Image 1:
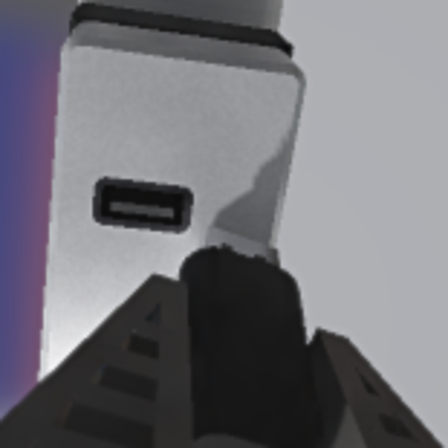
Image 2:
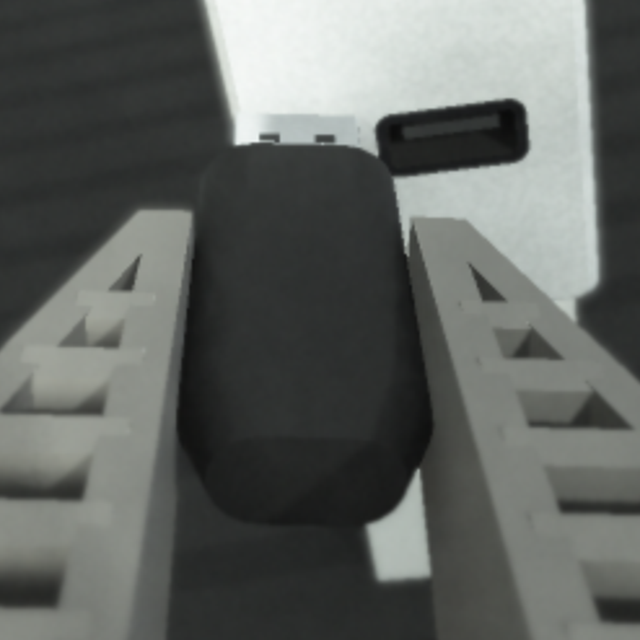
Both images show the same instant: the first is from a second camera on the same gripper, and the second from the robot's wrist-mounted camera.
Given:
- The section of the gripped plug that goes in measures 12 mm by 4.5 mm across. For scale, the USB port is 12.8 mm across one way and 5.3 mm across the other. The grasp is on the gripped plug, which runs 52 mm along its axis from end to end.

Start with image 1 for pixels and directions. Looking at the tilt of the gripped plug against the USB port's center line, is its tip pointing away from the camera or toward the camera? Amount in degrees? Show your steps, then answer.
If it were straight, the gripped plug would be seen about 21° from end-on
It's seen about 25° from end-on
Its rear end leans 25 - 21 = 4° away from the camera, so its tip points toward the camera
Answer: toward, 4 degrees
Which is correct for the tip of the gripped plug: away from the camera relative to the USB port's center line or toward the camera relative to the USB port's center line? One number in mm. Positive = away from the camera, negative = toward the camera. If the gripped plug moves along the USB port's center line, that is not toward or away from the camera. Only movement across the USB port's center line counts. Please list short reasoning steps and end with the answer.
Image 1: tip at (237, 248), USB port at (142, 205)
Image 2: tip at (295, 133), USB port at (452, 139)
Let g be the gap along the axis, d the offset away from image 1's camera, and s the offset to the right in image 1
s ≈ 13.6 mm
In image 1 it looks 6.0 mm out along the axis: 0.3 g + 0.94 d - 0.16 s = 6.0
In image 2 it looks -2.5 mm out along the axis: 0.53 g - 0.82 d + 0.22 s = -2.5
Solving: g = 2.1 mm, d = 8.0 mm
Answer: 8.0
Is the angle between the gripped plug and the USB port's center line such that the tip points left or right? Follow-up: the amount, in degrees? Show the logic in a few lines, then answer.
Tip at (237, 248)
30 mm back along its center line: (241, 353)
If it were straight, that would be at (260, 335)
The difference has a component of 20.9 px left
At about 8.12 px/mm, that's 20.9 / 8.12 = 2.6 mm
Its rear end leans asin(2.6 / 30) = 5° that way, so its tip points right
Answer: right, 5 degrees
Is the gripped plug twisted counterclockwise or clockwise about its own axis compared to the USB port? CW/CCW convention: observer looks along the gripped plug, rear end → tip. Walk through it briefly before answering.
Across its tip, its midline runs from (201, 236) to (273, 261)
Matched to the USB port, that would run from (199, 243) to (276, 254)
So it's rolled about 12° clockwise
Answer: clockwise
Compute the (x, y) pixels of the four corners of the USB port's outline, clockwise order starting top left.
(102, 183), (186, 194), (182, 226), (99, 217)
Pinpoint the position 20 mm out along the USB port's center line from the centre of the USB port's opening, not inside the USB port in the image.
(141, 252)
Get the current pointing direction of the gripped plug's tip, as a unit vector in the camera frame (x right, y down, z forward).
[0.01, -0.50, 0.86]
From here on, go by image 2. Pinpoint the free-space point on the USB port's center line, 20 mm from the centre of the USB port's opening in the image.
(466, 258)
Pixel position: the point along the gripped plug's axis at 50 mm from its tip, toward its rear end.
(305, 459)
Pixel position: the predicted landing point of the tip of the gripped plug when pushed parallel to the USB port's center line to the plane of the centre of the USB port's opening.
(296, 122)
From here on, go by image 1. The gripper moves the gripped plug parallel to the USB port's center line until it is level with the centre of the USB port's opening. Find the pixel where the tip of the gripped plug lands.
(236, 243)
